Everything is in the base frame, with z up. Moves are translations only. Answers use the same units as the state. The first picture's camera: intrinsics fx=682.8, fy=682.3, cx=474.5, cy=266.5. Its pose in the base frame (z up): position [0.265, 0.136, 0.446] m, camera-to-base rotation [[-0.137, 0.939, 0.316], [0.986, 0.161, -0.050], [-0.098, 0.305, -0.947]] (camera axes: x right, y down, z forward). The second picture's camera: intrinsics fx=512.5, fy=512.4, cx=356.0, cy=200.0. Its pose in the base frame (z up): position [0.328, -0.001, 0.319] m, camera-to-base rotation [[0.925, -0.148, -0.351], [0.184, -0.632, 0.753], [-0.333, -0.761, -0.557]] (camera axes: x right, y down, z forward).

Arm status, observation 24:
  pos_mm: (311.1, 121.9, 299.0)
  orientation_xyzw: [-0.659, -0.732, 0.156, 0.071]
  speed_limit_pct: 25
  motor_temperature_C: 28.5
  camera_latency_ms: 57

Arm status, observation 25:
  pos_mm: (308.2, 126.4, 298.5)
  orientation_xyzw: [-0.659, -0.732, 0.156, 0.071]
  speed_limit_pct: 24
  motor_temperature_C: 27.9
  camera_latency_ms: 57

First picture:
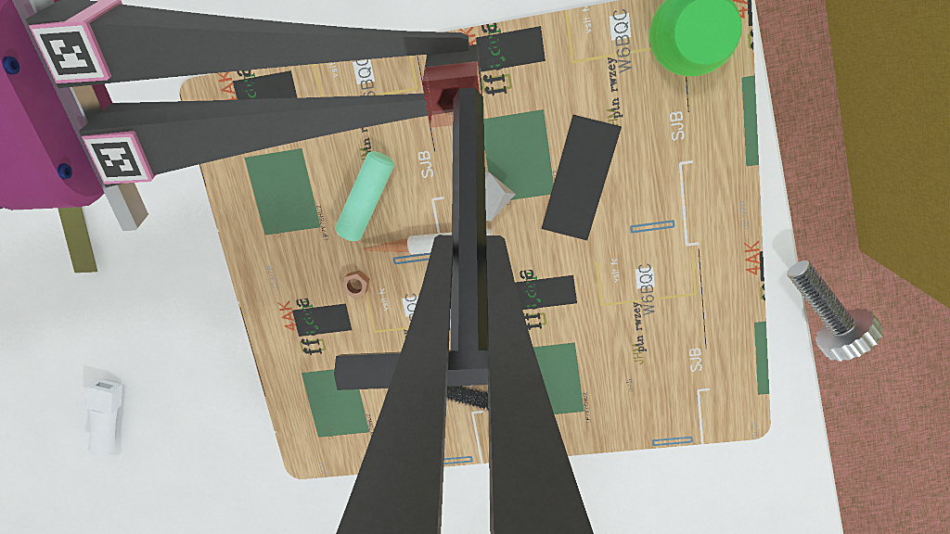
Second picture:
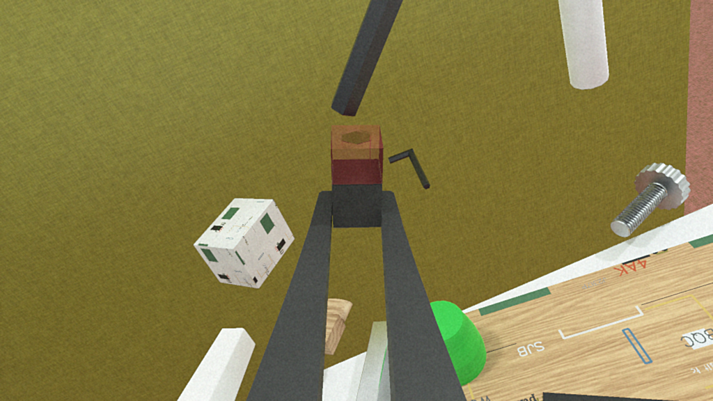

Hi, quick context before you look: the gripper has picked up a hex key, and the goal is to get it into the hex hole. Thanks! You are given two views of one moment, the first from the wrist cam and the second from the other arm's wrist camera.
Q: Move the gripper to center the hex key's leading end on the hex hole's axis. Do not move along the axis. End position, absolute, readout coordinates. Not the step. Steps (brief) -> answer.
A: Now at (308.2, 126.4, 298.5)
Move by (4.3, -3.7, -0.9)
x: 308.2 + 4.3 = 312.5
y: 126.4 - 3.7 = 122.7
z: 298.5 - 0.9 = 297.6
Answer: (312.5, 122.7, 297.6)
